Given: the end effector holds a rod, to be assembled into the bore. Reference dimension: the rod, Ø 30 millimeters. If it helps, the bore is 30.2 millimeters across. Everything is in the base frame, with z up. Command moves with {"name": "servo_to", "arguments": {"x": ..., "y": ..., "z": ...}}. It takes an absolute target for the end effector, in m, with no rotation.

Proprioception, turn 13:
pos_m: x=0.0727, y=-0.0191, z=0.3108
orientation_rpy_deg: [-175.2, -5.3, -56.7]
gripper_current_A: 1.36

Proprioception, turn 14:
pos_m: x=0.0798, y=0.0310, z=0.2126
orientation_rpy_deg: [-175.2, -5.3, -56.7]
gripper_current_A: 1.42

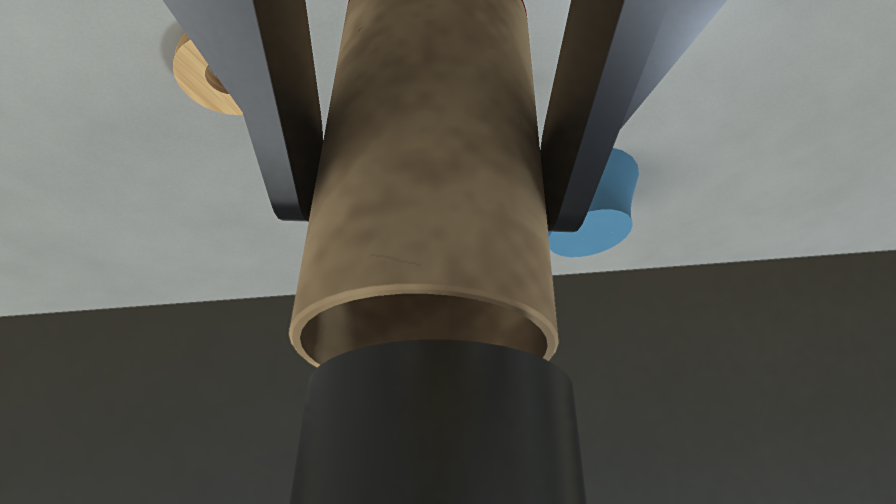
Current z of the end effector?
0.2126 m
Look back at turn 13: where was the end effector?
x=0.0727, y=-0.0191, z=0.3108
